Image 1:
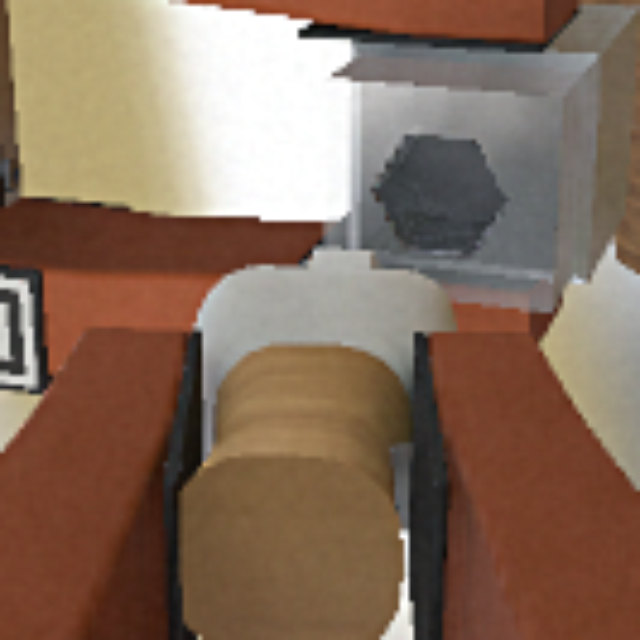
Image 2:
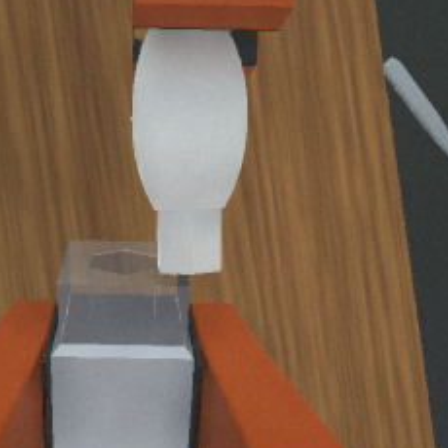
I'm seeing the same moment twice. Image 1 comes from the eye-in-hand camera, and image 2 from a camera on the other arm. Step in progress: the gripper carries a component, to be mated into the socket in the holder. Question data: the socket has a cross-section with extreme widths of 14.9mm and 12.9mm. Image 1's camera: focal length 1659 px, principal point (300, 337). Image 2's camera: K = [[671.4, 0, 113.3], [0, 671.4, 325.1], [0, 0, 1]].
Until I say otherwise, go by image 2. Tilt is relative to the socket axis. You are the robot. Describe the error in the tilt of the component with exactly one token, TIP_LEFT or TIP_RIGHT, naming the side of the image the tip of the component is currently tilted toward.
TIP_RIGHT
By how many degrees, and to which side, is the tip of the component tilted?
4° to the right
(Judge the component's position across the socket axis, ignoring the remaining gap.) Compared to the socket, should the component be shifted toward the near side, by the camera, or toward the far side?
Toward the far side, 9.7 mm.
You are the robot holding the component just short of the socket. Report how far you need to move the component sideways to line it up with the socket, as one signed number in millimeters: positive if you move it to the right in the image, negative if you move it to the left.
-12.5 mm
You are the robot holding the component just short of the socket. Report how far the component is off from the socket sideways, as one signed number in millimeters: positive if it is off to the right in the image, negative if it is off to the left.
+12.5 mm
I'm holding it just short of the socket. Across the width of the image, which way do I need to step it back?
To the left.
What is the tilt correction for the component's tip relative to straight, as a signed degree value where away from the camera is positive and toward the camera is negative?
+14°
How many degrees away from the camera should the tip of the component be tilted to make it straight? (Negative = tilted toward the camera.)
14°
